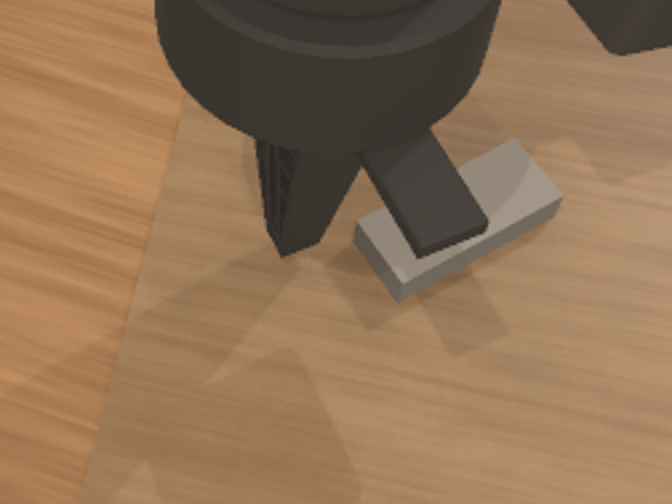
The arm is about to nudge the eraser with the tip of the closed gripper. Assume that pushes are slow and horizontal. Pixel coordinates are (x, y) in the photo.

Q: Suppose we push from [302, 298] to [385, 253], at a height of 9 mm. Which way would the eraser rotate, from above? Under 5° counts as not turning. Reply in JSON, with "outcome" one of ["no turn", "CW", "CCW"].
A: {"outcome": "no turn"}

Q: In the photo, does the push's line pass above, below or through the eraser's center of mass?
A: Through it

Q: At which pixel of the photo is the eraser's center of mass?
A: [457, 218]
